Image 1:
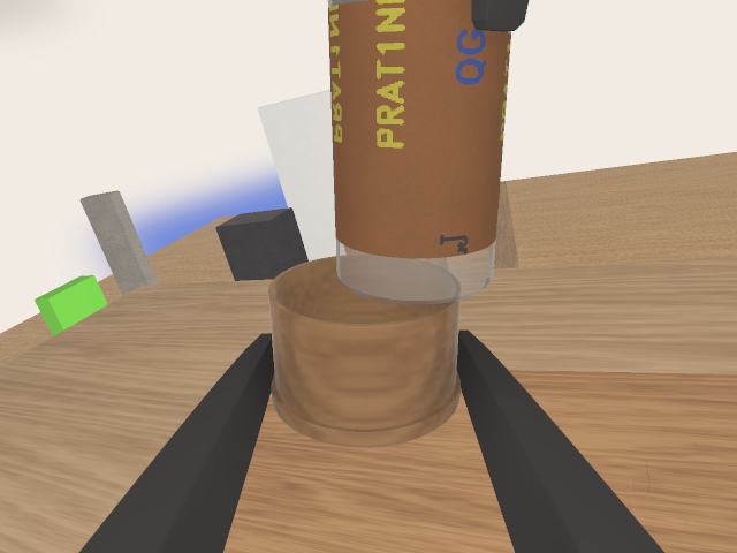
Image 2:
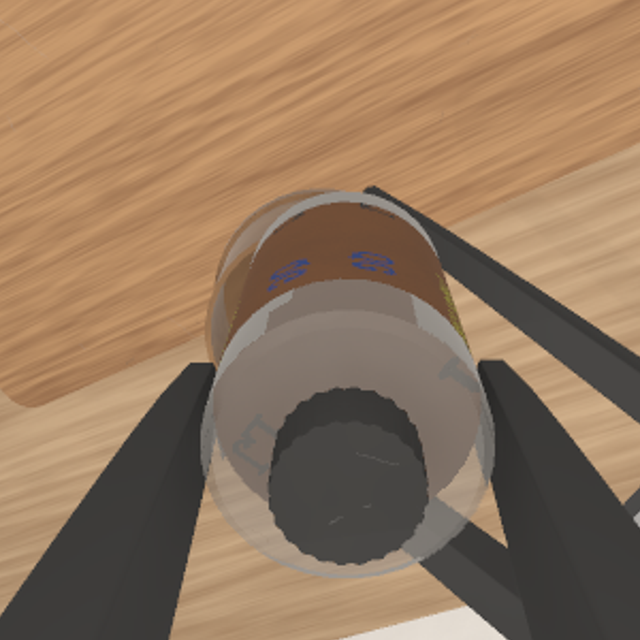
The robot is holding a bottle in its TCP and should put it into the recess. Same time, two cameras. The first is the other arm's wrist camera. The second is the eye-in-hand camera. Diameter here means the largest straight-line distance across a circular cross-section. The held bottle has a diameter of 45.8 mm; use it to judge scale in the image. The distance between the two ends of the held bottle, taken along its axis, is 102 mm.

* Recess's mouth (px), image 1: (364, 284)
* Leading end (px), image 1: (414, 276)
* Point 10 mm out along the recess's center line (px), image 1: (364, 251)
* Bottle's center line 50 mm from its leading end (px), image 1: (417, 100)
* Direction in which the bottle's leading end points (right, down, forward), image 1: [0.01, 0.94, 0.35]
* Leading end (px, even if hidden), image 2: (345, 283)
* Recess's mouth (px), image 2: (318, 335)
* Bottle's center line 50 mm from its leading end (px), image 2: (346, 360)
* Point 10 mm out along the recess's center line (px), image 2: (317, 350)
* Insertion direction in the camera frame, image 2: [0.00, -0.28, 0.96]
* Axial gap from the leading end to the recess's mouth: 1.1 mm
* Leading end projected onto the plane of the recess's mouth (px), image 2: (345, 282)
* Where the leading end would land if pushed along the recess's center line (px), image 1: (414, 279)
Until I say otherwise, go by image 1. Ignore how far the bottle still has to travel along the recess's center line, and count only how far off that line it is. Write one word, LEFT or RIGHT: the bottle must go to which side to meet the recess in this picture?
LEFT
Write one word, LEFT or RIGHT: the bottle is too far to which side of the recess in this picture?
RIGHT
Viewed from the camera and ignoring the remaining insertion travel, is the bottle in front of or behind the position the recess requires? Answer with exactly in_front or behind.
behind
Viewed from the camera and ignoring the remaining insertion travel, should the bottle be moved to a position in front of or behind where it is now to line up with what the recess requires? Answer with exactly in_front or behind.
in_front
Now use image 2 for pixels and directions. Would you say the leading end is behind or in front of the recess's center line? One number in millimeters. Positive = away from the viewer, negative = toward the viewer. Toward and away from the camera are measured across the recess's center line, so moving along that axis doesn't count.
-13.8
